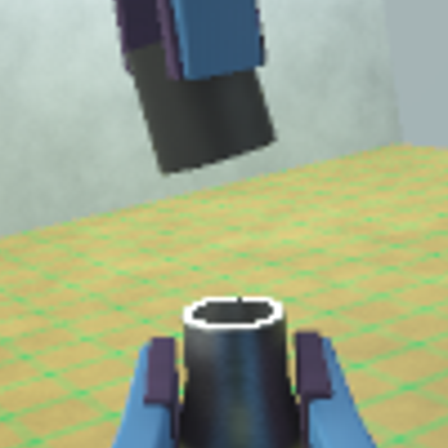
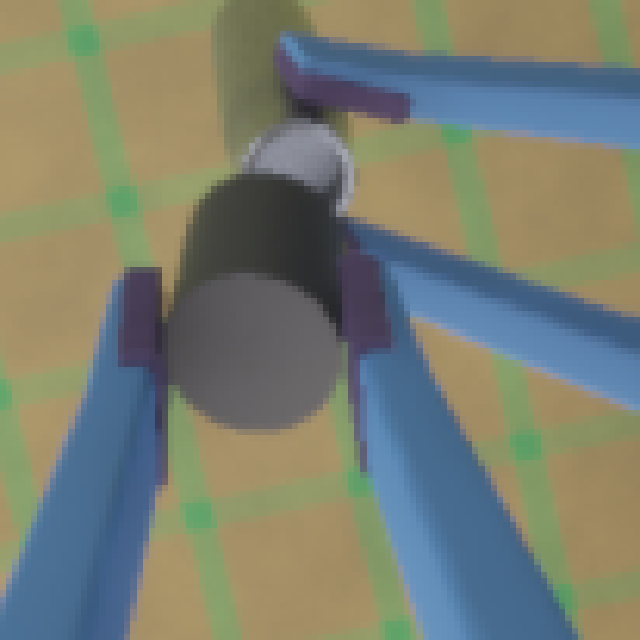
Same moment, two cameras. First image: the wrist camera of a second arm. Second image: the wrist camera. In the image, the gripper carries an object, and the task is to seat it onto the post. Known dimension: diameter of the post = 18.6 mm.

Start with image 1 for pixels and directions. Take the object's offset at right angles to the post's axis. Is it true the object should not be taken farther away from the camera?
Yes
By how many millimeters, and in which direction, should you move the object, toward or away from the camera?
7.4 mm toward the camera
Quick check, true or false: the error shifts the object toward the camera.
False
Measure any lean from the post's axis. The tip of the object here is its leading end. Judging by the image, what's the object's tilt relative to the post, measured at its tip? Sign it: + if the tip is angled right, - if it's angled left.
13°
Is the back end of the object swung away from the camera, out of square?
Yes
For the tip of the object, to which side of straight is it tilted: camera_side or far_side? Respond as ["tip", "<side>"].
["tip", "camera_side"]
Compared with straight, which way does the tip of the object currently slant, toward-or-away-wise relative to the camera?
Toward the camera
